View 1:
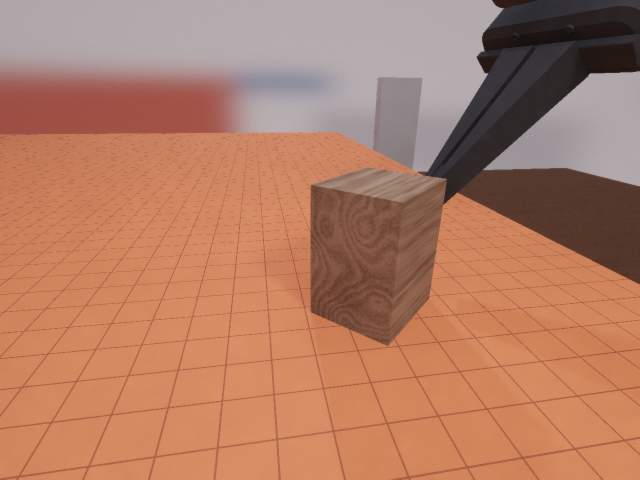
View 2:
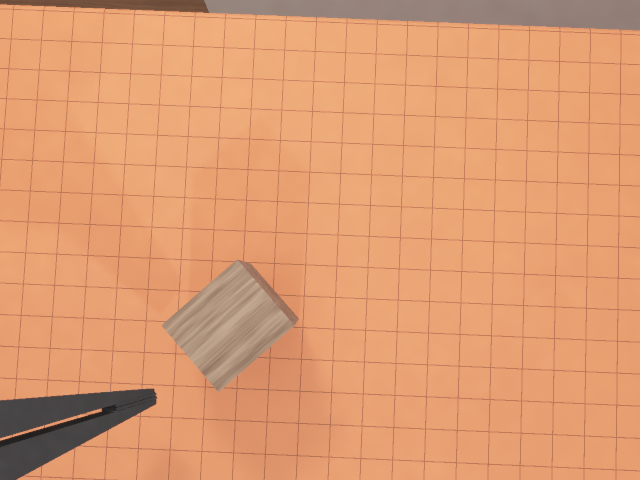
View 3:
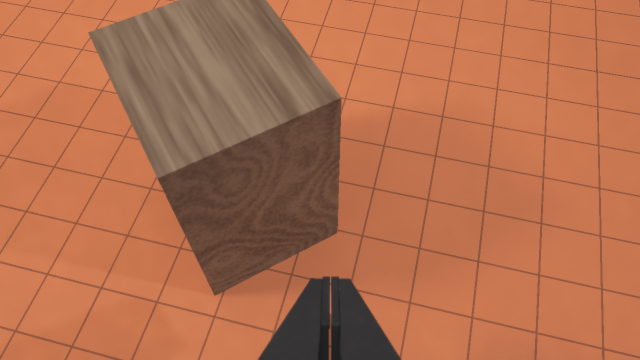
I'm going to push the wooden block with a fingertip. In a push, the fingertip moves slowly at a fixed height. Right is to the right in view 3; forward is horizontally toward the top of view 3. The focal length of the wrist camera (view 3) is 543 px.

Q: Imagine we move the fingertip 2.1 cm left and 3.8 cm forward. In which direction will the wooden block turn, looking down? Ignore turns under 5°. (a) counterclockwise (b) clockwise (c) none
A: c

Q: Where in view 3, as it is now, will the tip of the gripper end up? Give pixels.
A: (250, 170)

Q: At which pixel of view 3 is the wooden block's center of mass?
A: (229, 146)

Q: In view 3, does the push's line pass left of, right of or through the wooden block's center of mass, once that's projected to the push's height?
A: Through it
